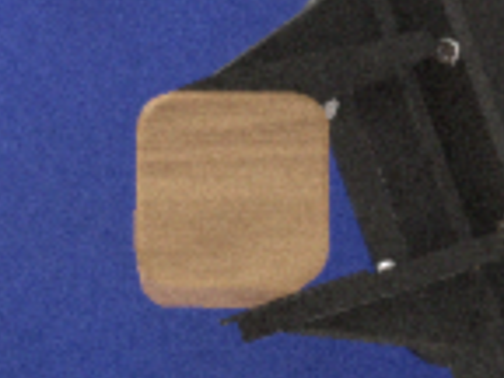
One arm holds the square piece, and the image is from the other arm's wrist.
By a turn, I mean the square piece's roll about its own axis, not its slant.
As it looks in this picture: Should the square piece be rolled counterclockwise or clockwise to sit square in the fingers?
counterclockwise

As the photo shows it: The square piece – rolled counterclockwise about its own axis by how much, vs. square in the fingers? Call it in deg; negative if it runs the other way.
-20.3
